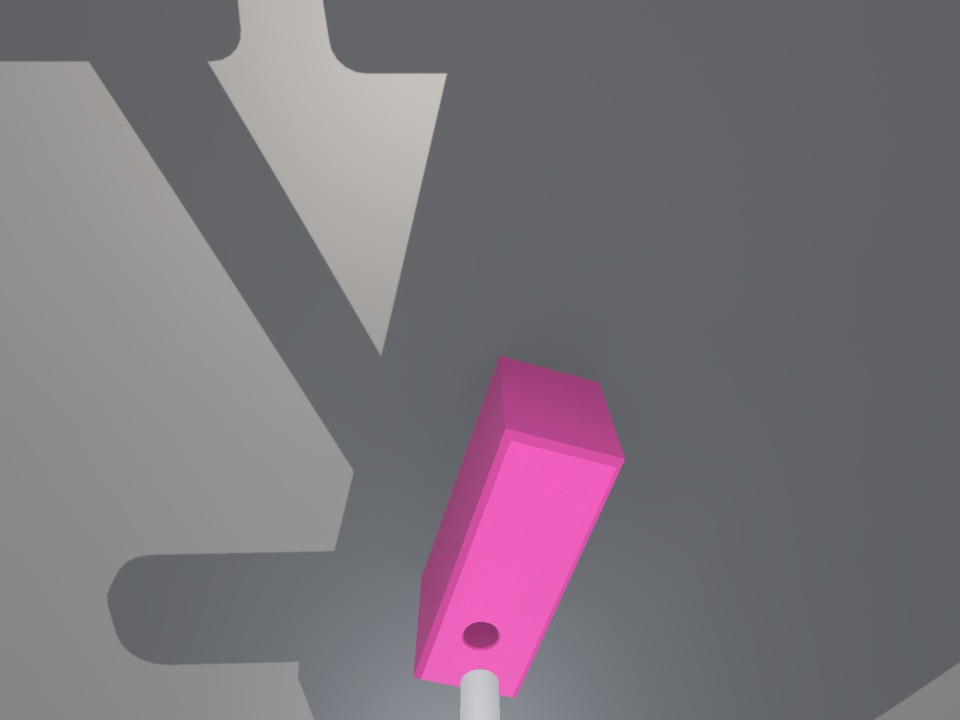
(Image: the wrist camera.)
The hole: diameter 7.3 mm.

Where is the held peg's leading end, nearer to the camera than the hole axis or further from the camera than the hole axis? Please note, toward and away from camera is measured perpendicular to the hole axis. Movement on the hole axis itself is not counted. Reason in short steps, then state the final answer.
Tip at (479, 679), hole at (481, 636)
Gap along the axis ≈ 18.9 mm
Pushed straight in, it lands at (478, 602)
Its miss has a component of 33.8 px nearer to the camera
Scale that way ≈ 3.69 px/mm
Offset = 33.8 / 3.69 = 9.2 mm
Answer: Nearer
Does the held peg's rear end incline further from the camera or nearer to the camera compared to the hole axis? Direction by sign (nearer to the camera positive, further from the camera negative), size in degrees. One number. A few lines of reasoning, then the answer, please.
If it were straight, the held peg would be seen about 49° from end-on
It's seen about 49° from end-on
Its rear end leans 49 - 49 = 0°
Answer: 0
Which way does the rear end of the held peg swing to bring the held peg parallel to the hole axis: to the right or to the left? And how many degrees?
0 deg
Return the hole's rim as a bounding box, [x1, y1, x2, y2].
[463, 623, 498, 649]
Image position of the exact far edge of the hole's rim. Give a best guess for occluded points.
(481, 649)
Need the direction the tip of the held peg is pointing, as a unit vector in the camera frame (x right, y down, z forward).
[-0.03, -0.43, 0.90]
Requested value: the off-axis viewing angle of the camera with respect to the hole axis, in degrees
46
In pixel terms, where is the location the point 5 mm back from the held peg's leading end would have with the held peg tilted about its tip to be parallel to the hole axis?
(479, 703)
